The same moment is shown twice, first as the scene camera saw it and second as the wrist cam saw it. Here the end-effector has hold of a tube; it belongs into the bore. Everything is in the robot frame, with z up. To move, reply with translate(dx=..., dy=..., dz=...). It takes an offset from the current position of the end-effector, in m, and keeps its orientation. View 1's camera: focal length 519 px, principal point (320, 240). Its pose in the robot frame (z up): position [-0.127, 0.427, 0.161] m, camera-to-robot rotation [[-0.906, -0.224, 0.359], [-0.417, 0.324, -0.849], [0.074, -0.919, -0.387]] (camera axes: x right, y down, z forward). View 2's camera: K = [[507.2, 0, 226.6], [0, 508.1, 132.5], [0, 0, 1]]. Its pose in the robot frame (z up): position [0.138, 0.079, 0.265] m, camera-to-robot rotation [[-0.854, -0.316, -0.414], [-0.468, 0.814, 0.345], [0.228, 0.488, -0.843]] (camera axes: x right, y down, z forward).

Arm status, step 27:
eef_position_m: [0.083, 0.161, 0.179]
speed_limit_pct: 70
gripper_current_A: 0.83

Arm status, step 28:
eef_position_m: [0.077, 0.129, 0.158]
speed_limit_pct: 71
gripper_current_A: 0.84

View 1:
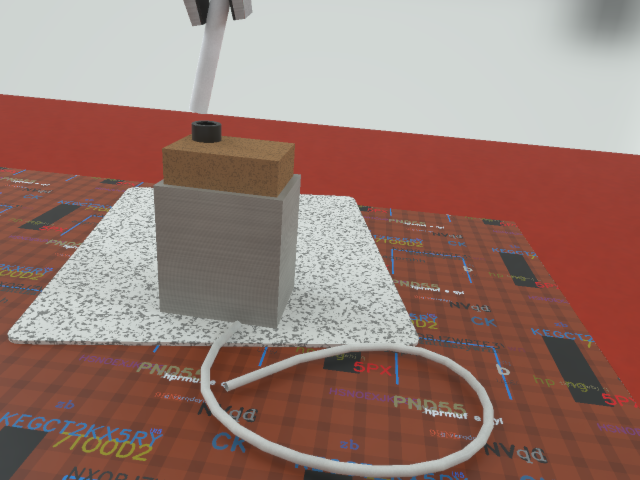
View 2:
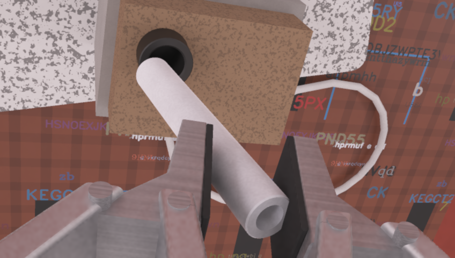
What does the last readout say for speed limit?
71%
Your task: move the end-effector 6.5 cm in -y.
translate(dx=0.000, dy=-0.065, dz=0.000)
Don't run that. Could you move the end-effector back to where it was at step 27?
translate(dx=0.006, dy=0.032, dz=0.021)
